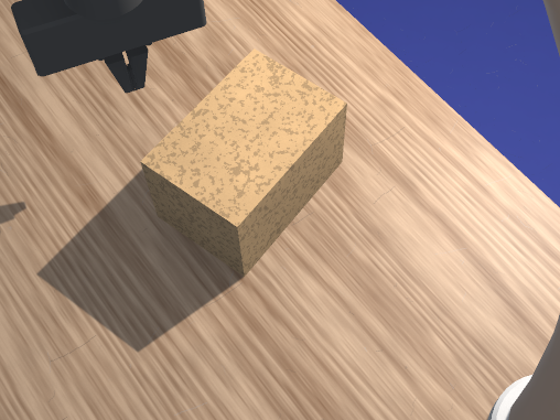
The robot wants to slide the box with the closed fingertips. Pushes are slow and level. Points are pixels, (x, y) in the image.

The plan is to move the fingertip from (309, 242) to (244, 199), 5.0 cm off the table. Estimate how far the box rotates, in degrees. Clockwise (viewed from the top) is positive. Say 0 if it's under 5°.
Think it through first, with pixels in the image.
In the image, it goes mostly left.
The center of mass is at (249, 161). Projected to the push's height, it's at (248, 155).
The push's line passes below the center of mass.
Pushing left, below the center of mass, turns it clockwise.
Answer: 21
